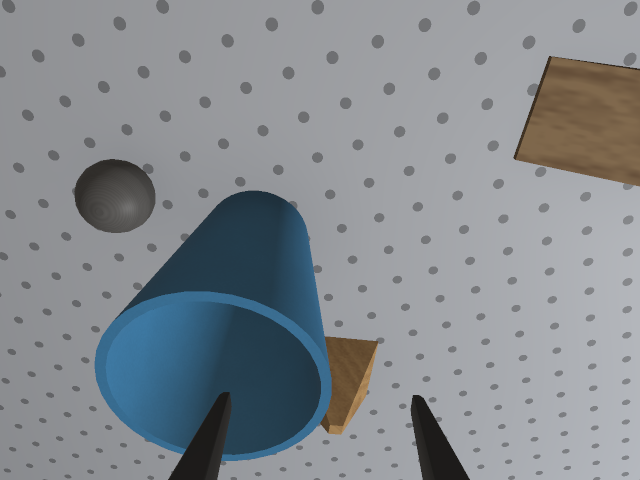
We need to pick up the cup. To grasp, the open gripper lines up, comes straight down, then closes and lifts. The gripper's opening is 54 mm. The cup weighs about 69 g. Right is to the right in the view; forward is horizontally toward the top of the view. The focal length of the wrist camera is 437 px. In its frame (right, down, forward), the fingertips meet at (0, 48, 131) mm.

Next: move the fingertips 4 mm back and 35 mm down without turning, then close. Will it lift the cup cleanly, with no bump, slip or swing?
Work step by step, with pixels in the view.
Open fingertips: (250, 333) and (394, 335)
Their height above the table: 76 mm
Way in: clear.
The fingers overlap it by 25 mm from their tips.
Width at the pads: 6 mm
Once gripped, the pads press on it about 5° from head-on.
Weight: about 69 g
Center of mass: (242, 291), 35 mm horizontally from the middle of where it's gripped
The pads can hold that.
Answer: Yes
